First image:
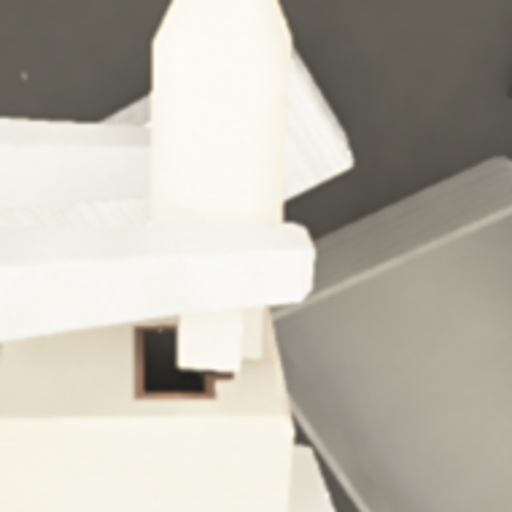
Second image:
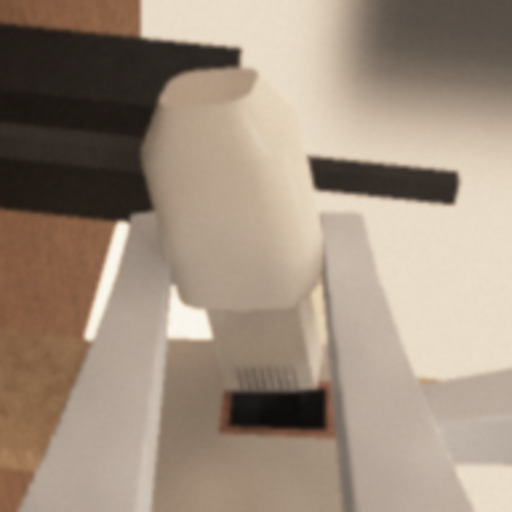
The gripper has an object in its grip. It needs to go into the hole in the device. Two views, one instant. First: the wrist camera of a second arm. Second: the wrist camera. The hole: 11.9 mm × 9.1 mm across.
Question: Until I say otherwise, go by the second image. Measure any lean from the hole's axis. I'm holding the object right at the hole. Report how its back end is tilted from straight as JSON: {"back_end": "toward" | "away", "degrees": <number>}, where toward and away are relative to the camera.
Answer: {"back_end": "away", "degrees": 2}
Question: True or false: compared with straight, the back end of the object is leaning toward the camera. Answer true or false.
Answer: false
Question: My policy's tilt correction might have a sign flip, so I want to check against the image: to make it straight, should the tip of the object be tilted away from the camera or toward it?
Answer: The tip should be tilted away from the camera.
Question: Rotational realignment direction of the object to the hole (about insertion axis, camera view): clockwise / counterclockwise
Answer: counterclockwise
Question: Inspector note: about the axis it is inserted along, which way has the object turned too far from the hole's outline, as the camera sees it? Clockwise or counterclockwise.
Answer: clockwise
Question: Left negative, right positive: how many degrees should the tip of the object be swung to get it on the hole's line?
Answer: -11°
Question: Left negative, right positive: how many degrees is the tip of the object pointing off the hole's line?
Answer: 11°
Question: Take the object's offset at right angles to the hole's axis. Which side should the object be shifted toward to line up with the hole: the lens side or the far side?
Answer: the lens side
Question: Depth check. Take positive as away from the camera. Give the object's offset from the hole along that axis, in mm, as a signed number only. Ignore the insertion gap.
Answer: +4
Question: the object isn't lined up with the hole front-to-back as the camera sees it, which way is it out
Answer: back, away from the camera
